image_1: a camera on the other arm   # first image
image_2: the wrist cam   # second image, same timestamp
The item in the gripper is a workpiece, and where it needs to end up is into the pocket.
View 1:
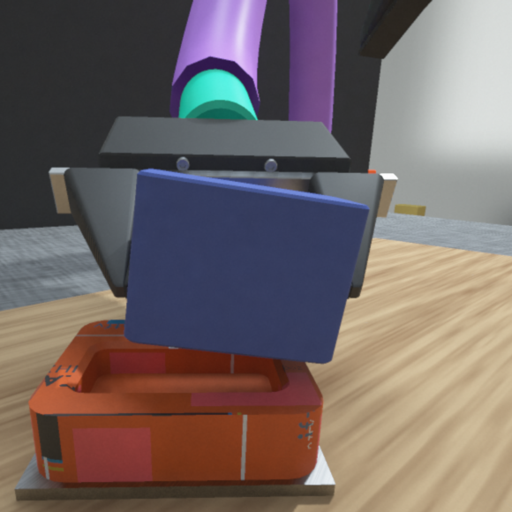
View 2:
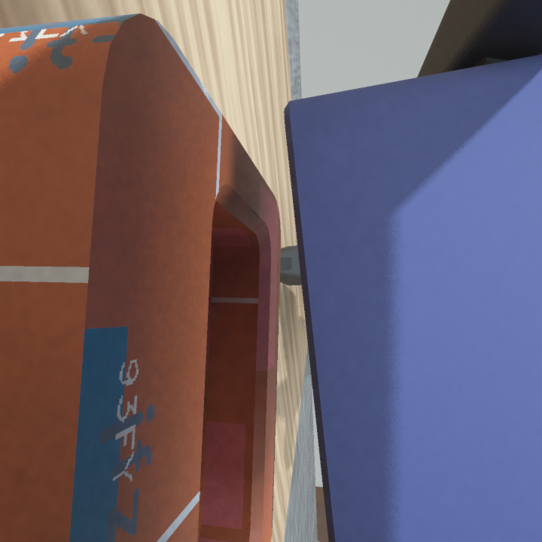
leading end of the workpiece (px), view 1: (226,333)
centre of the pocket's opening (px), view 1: (181,363)
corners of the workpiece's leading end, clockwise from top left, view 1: (138,306), (305,326), (331,365), (124,342)
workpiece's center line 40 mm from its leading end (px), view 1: (248,202)
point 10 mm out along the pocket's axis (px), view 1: (181,334)
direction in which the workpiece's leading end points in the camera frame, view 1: [-0.15, 0.94, 0.32]
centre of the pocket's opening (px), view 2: (243,410)
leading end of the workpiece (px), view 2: (315,321)
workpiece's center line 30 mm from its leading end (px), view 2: (520,302)
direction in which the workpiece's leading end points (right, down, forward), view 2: [-0.98, 0.11, 0.17]
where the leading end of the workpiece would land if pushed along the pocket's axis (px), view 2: (248,319)
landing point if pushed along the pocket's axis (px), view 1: (226,365)
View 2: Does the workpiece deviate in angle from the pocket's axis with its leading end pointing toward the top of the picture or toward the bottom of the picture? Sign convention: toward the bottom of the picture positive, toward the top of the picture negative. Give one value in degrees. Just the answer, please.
7
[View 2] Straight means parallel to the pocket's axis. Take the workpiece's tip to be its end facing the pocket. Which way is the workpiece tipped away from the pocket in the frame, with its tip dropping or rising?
dropping
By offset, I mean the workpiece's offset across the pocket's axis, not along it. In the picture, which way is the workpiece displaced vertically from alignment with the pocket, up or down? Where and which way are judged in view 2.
Up
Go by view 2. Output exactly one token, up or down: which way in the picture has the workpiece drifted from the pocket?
up
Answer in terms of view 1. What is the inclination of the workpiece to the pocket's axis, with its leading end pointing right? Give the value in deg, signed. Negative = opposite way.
-7
